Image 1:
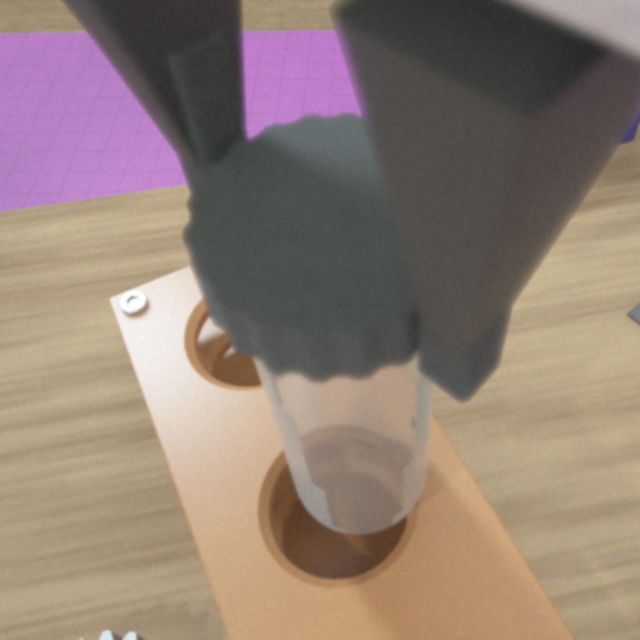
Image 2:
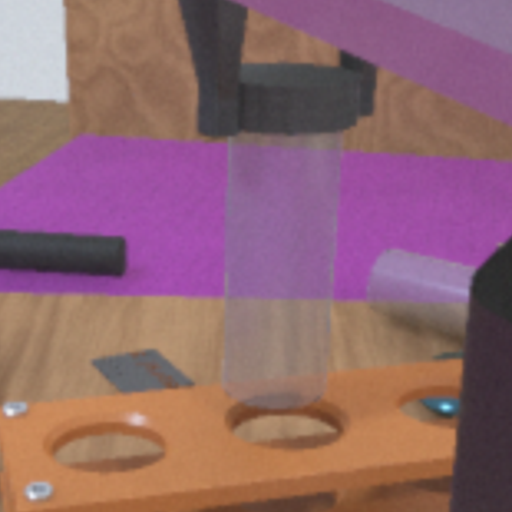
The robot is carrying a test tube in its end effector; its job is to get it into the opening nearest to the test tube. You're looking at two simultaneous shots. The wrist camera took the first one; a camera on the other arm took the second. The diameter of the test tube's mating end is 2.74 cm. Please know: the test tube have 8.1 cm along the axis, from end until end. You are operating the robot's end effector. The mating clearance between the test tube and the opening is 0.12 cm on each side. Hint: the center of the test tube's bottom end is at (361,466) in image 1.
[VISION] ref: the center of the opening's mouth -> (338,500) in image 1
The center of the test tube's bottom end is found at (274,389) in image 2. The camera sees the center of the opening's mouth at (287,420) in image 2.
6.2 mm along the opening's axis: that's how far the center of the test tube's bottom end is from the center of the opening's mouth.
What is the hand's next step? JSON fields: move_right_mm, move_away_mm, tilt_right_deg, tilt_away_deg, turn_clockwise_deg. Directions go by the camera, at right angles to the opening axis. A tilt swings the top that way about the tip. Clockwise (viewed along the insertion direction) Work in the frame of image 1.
{"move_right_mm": -5.6, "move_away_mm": -3.7, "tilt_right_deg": 0, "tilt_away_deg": 0, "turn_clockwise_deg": 0}
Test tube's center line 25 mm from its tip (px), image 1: (354,414)
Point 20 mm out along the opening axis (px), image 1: (331,464)
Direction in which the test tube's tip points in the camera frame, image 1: [0.00, 0.63, 0.78]
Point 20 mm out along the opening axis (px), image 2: (291,350)
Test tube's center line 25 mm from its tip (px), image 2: (278,300)
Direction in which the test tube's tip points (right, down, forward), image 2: [-0.01, 0.88, 0.47]
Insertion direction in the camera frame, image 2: [-0.01, 0.88, 0.47]
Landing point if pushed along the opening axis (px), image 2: (273,410)
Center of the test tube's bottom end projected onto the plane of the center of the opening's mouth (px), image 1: (362,477)
